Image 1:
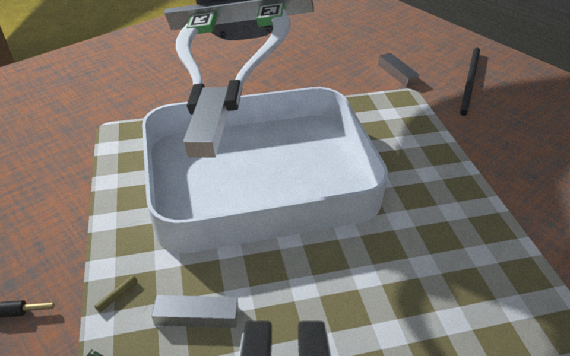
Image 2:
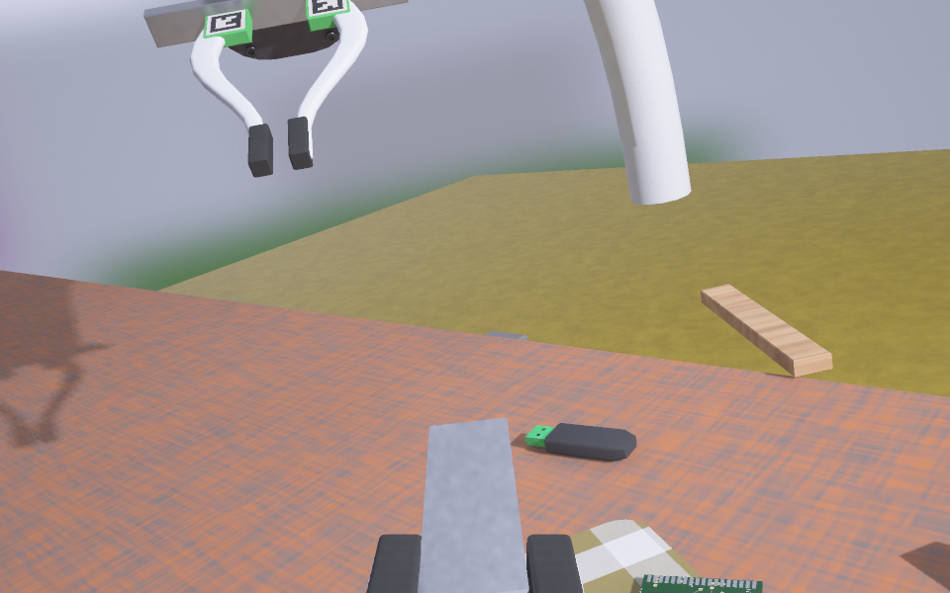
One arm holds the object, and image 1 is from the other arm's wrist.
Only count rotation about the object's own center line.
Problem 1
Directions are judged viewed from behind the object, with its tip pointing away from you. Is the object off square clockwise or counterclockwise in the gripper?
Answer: Counterclockwise
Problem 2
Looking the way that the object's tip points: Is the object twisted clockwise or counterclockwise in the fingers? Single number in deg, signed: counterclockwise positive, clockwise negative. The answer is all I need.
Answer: +6.8
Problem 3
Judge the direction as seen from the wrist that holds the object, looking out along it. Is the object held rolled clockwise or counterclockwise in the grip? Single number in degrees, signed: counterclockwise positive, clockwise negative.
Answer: +6.8
